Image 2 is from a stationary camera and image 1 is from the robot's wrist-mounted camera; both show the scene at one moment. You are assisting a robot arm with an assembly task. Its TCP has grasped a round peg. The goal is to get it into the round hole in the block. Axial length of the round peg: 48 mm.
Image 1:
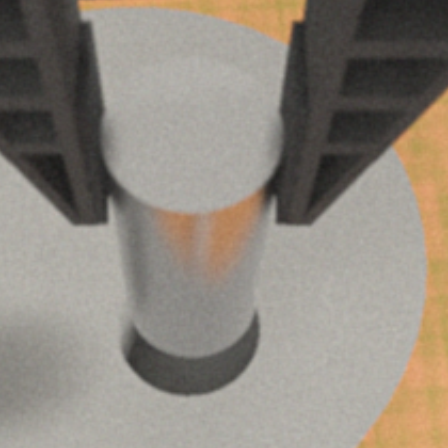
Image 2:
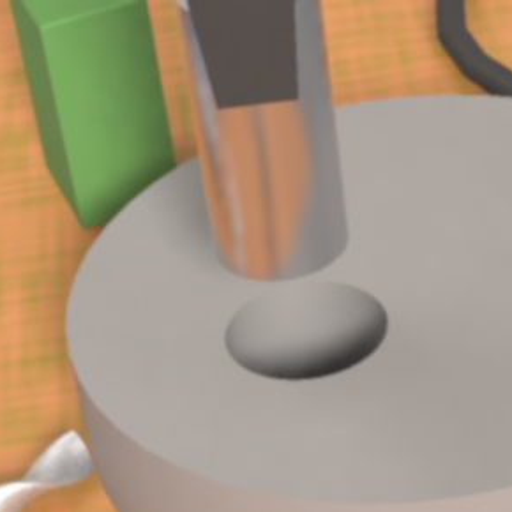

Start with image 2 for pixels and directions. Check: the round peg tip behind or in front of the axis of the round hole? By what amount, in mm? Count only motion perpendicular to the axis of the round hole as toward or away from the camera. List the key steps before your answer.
Image 2: tip at (281, 241), round hole at (306, 329)
Image 1: tip at (191, 297), round hole at (188, 328)
Let g be the gap along the axis, d the offset away from image 2's camera, and s the offset to the right in image 2
s ≈ -2.0 mm
In image 2 it looks 14.9 mm out along the axis: 0.81 g + 0.59 d = 14.9
In image 1 it looks 0.6 mm across the axis (right is positive): -1.0 d - 0.04 s = 0.6
Solving: g = 18.8 mm, d = -0.5 mm
=> 0.5 mm in front
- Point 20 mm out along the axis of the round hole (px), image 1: (188, 283)
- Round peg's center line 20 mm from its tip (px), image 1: (191, 241)
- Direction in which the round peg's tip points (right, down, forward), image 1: [0.00, 0.33, 0.94]
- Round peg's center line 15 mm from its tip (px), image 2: (270, 164)
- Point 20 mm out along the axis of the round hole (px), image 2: (292, 232)
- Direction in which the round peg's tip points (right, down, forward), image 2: [0.12, 0.76, 0.64]
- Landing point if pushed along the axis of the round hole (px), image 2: (294, 332)
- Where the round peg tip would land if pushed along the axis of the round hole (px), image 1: (191, 337)
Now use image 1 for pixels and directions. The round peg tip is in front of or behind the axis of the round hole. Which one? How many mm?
2.0 mm in front
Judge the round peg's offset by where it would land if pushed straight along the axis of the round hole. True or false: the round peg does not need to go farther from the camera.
False
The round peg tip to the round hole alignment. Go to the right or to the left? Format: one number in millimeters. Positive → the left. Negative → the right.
0.6
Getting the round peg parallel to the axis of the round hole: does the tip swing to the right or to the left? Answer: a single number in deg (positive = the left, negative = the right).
0
